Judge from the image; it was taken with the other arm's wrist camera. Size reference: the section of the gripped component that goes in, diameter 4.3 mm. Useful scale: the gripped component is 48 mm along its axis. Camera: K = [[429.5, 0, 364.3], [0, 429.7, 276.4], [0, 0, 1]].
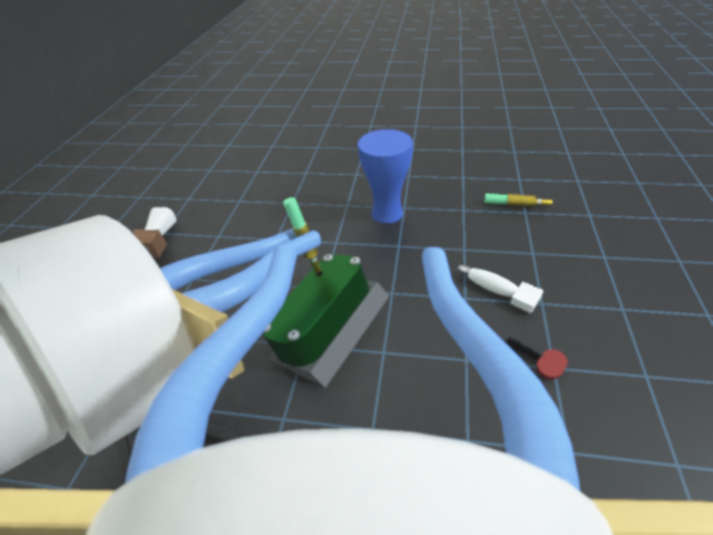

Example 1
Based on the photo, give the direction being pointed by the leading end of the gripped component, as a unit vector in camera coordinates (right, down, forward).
[0.27, 0.79, 0.55]
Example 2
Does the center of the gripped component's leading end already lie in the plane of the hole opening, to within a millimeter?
Yes
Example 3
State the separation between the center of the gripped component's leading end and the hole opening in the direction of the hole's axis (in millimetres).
0.2 mm
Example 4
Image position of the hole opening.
[318, 273]
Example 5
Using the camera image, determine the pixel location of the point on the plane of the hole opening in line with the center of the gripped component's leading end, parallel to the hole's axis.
[318, 271]
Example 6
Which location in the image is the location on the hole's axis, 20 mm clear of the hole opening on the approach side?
[306, 246]
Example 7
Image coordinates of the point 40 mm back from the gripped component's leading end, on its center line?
[294, 213]
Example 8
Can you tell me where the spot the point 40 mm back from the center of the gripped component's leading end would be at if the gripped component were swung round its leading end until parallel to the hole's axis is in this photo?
[291, 214]
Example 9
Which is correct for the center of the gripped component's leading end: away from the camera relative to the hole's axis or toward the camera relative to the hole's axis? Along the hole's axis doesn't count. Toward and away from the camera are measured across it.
Away
